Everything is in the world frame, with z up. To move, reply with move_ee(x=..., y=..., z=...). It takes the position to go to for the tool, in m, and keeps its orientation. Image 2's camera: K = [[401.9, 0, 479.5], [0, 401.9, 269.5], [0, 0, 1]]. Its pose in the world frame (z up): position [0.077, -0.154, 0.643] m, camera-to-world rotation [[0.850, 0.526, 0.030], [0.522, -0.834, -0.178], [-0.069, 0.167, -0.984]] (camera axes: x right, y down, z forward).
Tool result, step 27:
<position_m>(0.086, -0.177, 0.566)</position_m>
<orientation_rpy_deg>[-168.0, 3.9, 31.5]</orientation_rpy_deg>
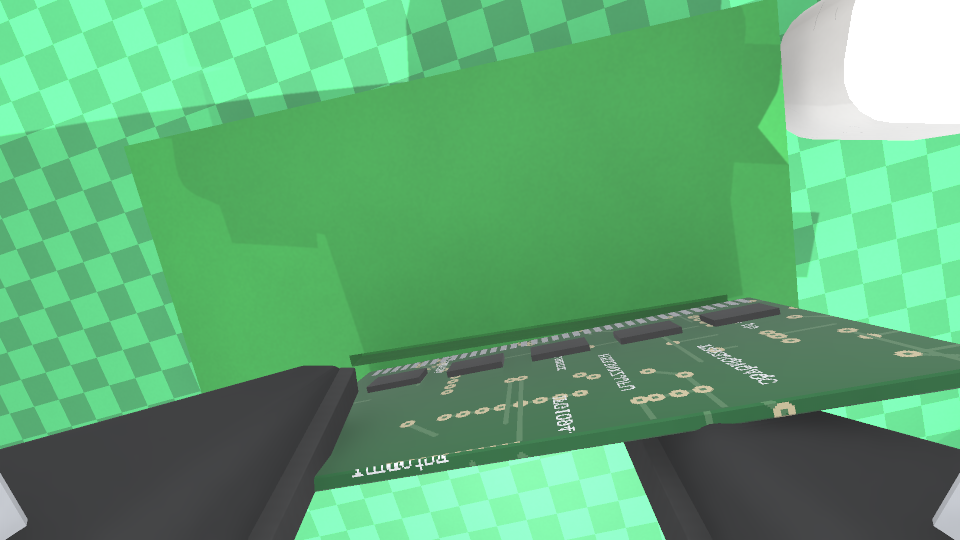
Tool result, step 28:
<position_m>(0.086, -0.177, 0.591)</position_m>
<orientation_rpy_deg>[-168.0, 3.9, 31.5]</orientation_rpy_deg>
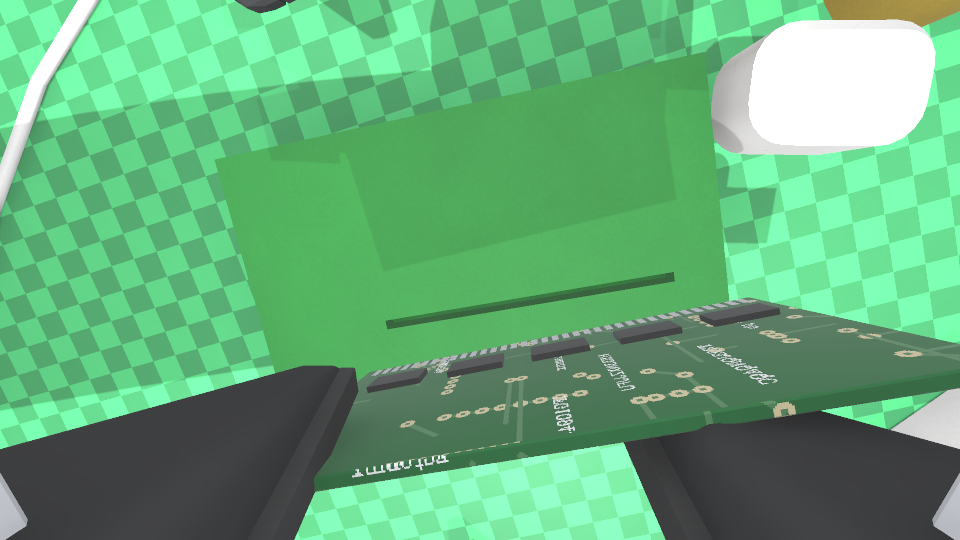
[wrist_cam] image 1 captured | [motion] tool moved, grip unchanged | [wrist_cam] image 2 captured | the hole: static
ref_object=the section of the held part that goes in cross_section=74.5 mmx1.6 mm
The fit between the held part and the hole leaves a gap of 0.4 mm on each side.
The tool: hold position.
move_ee(x=0.086, y=-0.177, z=0.591)
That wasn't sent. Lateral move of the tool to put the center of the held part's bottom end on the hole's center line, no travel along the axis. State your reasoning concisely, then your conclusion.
Now at (0.086, -0.177, 0.591)
Move by (-0.004, -0.001, 0.000)
x: 0.086 - 0.004 = 0.082
y: -0.177 - 0.001 = -0.178
z: 0.591 + 0.000 = 0.591
Final answer: move_ee(x=0.082, y=-0.178, z=0.591)
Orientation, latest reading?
[-168.0, 3.9, 31.5]
